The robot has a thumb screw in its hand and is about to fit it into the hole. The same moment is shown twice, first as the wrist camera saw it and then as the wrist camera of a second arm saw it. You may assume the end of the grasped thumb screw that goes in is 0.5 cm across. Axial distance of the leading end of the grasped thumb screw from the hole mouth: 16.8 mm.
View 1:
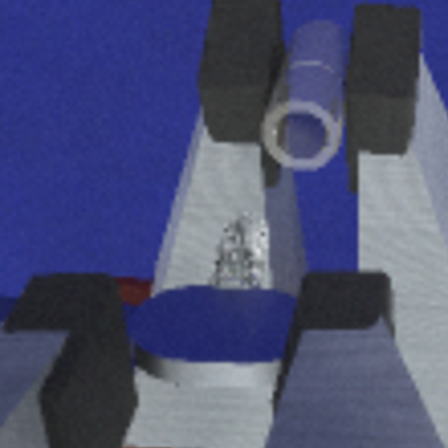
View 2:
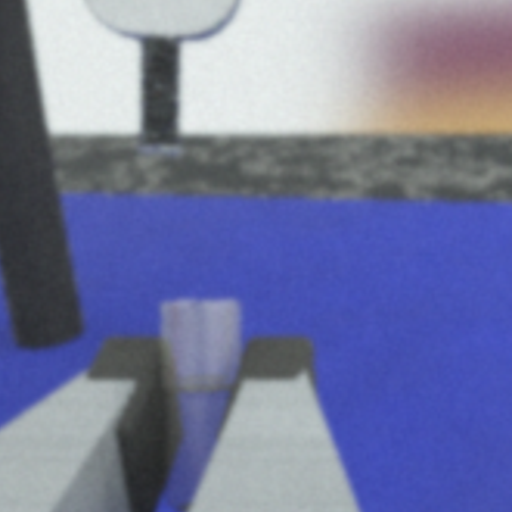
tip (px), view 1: (246, 232)
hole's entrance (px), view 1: (300, 135)
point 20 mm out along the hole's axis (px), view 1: (277, 225)
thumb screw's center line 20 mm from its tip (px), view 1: (222, 346)
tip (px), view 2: (159, 151)
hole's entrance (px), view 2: (201, 302)
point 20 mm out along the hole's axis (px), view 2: (198, 126)
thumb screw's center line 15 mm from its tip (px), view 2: (161, 13)
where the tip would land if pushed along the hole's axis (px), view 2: (162, 303)
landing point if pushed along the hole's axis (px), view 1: (268, 157)
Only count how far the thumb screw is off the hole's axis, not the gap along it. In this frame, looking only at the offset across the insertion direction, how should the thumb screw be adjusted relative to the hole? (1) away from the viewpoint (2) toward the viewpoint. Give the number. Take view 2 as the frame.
1
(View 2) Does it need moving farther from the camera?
Yes.
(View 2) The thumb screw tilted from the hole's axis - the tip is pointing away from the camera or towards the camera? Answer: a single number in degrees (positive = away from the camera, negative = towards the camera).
+2
